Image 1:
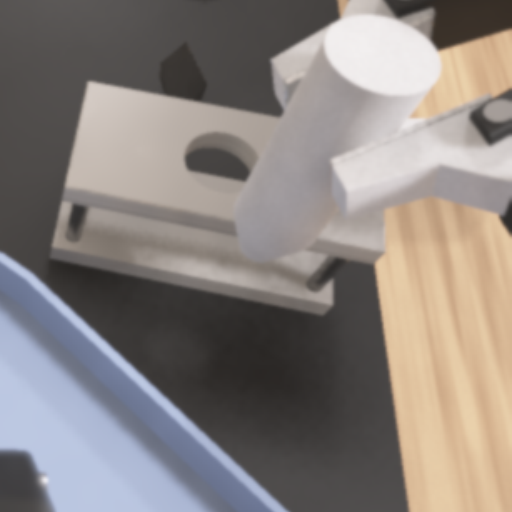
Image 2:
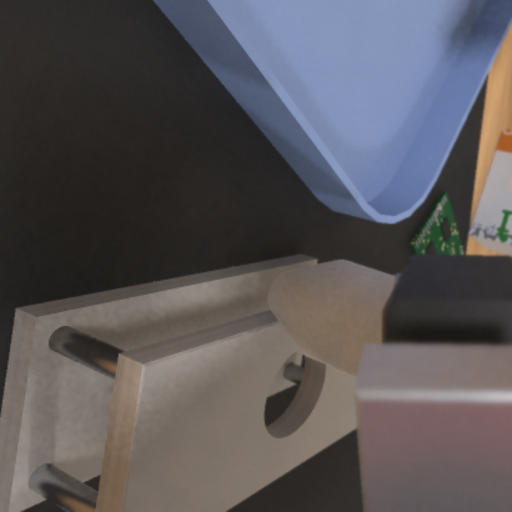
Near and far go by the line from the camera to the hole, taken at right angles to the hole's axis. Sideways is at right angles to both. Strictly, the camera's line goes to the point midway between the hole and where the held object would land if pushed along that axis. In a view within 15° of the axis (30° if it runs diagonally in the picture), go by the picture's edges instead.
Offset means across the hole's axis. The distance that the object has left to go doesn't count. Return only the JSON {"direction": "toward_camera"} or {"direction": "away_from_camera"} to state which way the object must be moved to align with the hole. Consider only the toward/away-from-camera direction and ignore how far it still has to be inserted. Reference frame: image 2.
{"direction": "away_from_camera"}

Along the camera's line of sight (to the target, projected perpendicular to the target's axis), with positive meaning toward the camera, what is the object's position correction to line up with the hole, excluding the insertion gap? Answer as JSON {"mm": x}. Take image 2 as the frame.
{"mm": -21}

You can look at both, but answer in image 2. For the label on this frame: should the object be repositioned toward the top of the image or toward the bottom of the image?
Bottom

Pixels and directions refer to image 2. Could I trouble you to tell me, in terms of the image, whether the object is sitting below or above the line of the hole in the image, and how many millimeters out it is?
Above, 18 mm

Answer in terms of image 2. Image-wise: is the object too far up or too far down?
Too far up
